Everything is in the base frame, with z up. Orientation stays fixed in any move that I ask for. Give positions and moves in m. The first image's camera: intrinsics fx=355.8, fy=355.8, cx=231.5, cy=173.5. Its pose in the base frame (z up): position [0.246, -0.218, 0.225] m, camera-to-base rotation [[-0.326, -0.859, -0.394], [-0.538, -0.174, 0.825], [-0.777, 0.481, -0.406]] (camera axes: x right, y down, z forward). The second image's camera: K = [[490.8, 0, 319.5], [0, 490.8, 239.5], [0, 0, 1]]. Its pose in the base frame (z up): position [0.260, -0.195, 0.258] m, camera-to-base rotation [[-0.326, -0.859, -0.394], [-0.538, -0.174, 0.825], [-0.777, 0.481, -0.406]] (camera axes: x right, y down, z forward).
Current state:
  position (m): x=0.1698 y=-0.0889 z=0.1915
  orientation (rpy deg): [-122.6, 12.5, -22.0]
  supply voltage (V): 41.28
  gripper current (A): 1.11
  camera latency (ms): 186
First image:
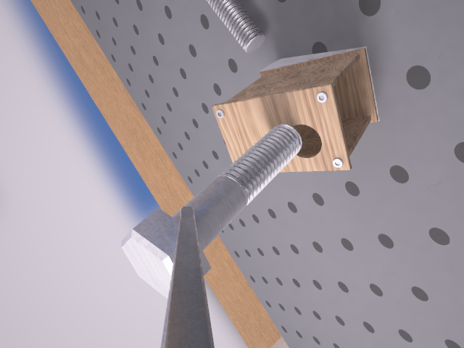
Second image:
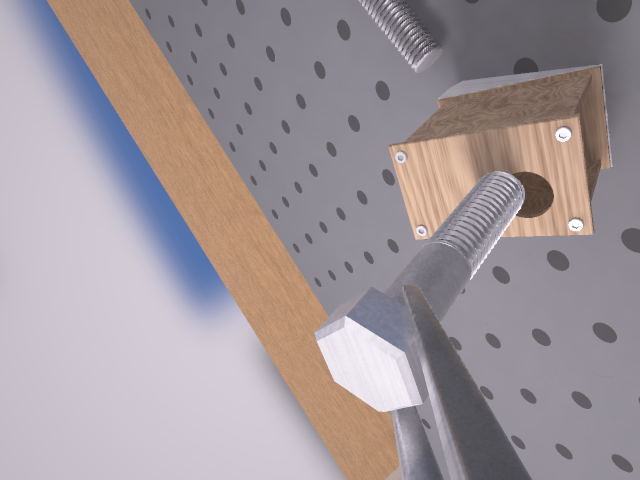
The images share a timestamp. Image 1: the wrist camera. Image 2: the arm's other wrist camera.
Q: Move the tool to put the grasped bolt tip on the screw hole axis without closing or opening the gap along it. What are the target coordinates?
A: x=0.1667 y=-0.0970 z=0.1881
